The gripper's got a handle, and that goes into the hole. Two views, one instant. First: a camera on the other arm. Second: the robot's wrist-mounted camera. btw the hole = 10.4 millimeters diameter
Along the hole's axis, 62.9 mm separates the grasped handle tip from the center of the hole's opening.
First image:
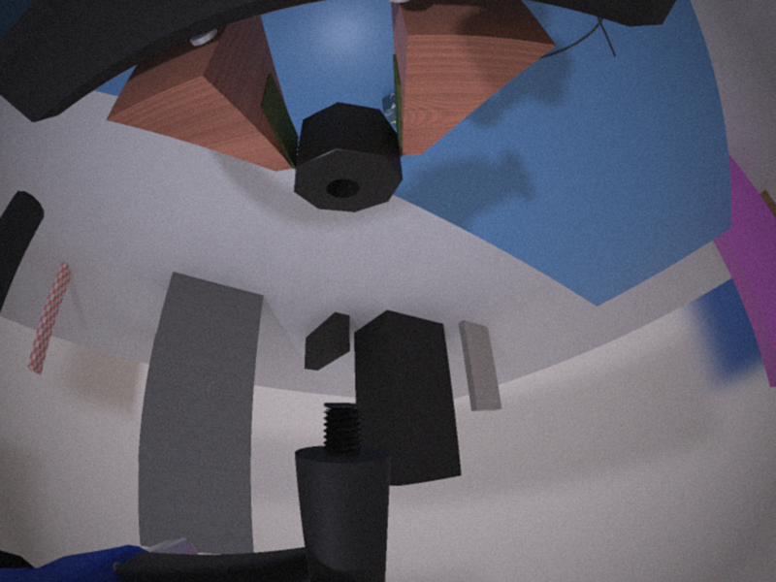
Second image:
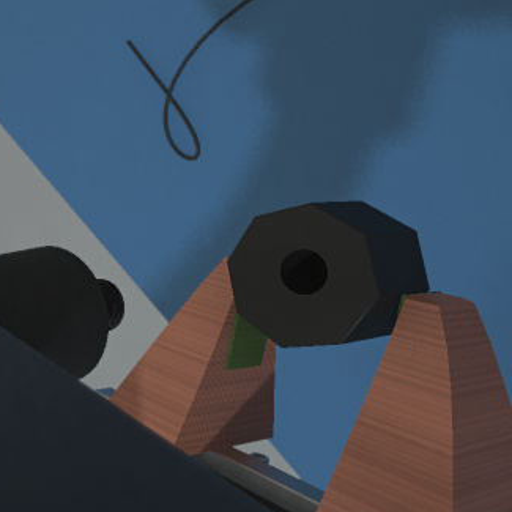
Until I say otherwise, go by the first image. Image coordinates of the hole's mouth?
[343, 188]
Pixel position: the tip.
[342, 403]
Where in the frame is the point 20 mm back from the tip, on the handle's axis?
[343, 478]
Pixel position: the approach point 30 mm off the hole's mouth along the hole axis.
[344, 280]
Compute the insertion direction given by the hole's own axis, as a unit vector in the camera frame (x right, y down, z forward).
[-0.07, -0.96, 0.28]
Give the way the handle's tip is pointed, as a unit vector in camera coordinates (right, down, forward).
[-0.01, -0.95, 0.30]
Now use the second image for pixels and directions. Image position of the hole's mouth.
[303, 272]
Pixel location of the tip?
[104, 304]
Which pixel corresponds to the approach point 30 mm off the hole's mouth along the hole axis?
[214, 281]
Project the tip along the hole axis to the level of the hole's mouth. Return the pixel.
[310, 280]
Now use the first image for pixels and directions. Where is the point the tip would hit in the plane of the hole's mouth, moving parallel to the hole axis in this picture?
[336, 187]
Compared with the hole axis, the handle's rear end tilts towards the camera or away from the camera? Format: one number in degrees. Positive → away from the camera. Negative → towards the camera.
-1.1
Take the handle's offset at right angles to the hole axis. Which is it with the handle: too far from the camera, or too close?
Too close to the camera, 1 mm.
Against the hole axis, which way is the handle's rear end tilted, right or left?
Left
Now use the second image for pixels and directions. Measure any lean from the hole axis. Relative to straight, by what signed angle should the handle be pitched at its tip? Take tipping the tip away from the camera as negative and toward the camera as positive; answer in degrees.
+2.4°
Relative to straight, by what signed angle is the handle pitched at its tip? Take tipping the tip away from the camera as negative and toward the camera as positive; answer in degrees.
-2.4°
